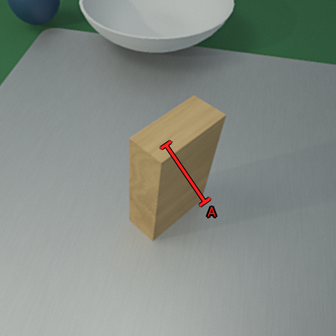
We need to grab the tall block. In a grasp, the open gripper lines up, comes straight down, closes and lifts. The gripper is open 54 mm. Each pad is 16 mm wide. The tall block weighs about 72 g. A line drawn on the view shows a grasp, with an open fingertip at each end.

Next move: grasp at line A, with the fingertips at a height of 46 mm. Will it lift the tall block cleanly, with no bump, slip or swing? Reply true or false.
true
